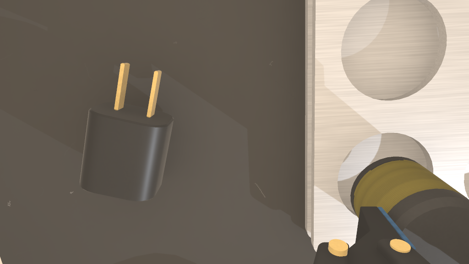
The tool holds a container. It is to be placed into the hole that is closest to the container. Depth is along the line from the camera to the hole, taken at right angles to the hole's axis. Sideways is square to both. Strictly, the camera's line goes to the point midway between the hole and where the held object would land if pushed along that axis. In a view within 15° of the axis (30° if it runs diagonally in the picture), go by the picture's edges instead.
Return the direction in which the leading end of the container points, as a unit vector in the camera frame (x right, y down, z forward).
[0.00, -0.31, 0.95]
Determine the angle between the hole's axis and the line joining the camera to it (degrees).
33.4 deg
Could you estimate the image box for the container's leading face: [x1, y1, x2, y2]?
[353, 159, 422, 220]
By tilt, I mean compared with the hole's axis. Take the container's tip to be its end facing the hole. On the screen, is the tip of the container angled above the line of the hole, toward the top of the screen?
Yes
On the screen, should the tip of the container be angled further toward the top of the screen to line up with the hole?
No
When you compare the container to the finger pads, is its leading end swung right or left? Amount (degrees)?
0.0 deg
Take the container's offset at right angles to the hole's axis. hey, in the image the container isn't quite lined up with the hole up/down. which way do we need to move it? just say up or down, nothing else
up
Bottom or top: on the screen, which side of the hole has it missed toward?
bottom
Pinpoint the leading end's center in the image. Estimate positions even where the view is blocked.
[387, 190]
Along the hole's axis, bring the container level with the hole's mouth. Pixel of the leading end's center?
[383, 187]
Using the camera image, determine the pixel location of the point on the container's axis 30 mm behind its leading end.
[432, 236]
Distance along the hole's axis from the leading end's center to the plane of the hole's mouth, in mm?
3.4 mm
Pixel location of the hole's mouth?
[385, 179]
